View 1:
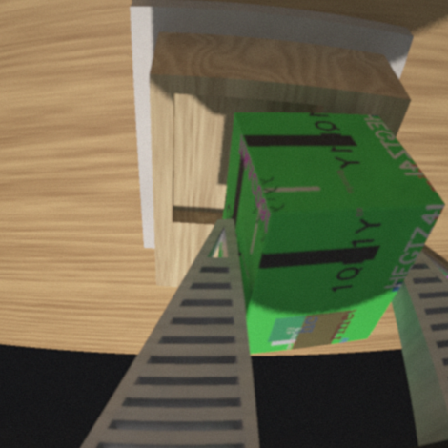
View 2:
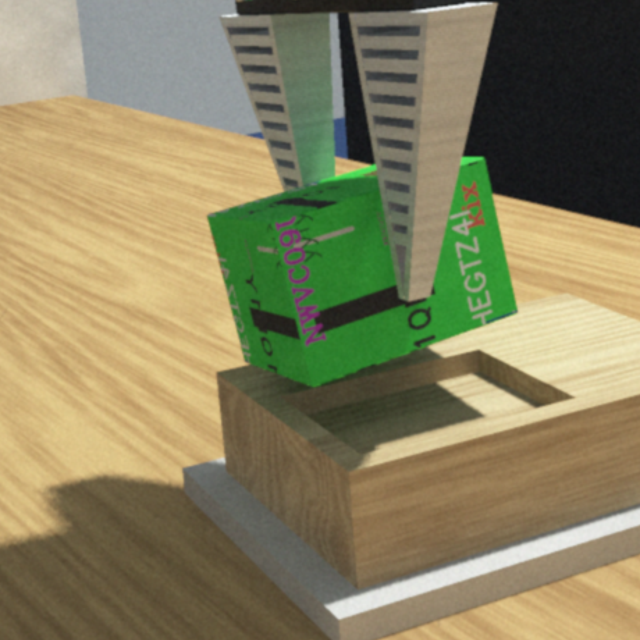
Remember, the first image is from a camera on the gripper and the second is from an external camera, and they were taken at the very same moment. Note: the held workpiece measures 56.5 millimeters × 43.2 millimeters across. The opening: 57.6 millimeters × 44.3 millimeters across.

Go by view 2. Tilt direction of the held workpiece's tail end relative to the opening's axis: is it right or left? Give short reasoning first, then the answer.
Leading end at [378, 339]
30 mm back along its center line: [350, 223]
If it were straight, that would be at [370, 222]
The difference has a component of 20.2 px left
At about 4.09 px/mm, that's 20.2 / 4.09 = 4.9 mm
Its tail end leans asin(4.9 / 30) = 9° that way, so its leading end points right
Final answer: left
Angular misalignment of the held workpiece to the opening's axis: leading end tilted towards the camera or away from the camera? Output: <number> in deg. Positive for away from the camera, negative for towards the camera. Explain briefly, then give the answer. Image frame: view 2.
If it were straight, the held workpiece would be seen about 72° from end-on
It's seen about 76° from end-on
Its tail end leans 76 - 72 = 4° away from the camera, so its leading end points towards the camera
Final answer: -4
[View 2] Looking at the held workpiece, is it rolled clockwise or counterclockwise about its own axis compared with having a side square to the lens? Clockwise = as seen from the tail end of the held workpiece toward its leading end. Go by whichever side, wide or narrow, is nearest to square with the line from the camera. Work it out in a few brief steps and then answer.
Across its leading end, its midline runs from [278, 374] to [472, 306]
Square to the camera, that would run from [270, 365] to [487, 313]
So it's rolled about 24° counterclockwise
Final answer: counterclockwise
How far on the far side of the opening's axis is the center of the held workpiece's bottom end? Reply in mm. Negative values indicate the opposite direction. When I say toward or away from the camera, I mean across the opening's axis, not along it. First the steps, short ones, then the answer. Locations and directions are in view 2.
View 2: leading end at [378, 339], opening at [425, 397]
View 1: leading end at [292, 191], opening at [239, 170]
Let g be the gap along the axis, d the offset away from view 2's camera, and s the offset to the right in view 2
s ≈ -10.5 mm
In view 2 it looks 15.0 mm out along the axis: 0.93 g + 0.36 d + 0.01 s = 15.0
In view 1 it looks 16.4 mm across the axis (right is positive): 0.81 d - 0.59 s = 16.4
Solving: g = 11.4 mm, d = 12.6 mm
Final answer: +12.6
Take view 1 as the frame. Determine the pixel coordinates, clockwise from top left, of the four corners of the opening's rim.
[173, 93], [324, 105], [286, 229], [172, 222]
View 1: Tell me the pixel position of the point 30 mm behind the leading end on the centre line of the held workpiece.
[322, 264]
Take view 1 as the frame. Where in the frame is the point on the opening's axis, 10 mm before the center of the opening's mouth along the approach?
[240, 192]
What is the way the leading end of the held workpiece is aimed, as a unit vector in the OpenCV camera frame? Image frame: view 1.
[-0.07, -0.69, 0.72]
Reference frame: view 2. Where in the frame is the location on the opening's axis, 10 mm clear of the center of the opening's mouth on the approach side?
[422, 358]
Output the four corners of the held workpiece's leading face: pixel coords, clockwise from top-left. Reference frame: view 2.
[247, 363], [433, 298], [516, 314], [313, 387]
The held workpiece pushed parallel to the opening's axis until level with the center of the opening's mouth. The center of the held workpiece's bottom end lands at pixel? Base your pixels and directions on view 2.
[381, 381]
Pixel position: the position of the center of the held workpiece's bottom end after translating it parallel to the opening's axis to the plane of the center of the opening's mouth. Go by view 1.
[288, 166]
